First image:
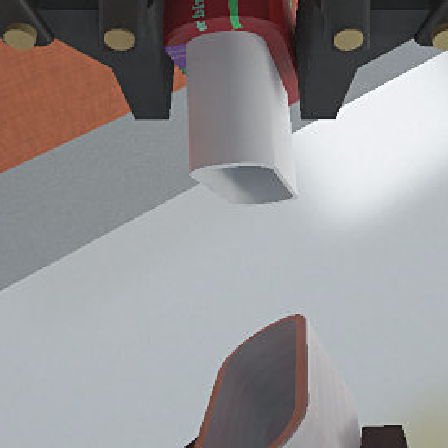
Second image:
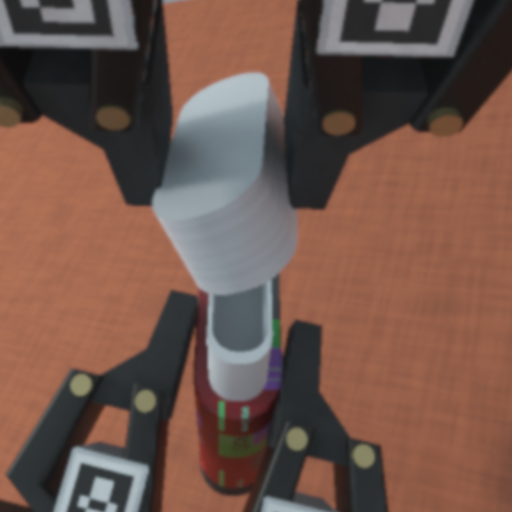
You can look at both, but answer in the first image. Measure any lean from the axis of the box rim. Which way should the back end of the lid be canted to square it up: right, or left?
It should be canted left.
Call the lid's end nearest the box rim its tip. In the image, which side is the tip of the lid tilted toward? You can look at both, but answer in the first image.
Left
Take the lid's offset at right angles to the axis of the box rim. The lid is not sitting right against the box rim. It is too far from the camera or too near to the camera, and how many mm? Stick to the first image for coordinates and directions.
Too near to the camera, by 2.4 mm.
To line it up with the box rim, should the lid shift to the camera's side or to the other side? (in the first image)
the other side
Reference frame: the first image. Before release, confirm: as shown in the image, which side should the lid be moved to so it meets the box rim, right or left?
Right
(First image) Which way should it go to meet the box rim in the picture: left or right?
Right
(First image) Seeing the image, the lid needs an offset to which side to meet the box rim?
The right
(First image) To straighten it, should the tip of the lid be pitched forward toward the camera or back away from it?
The tip should be pitched back away from the camera.
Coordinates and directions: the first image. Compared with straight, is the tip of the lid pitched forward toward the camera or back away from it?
The tip is pitched forward toward the camera.
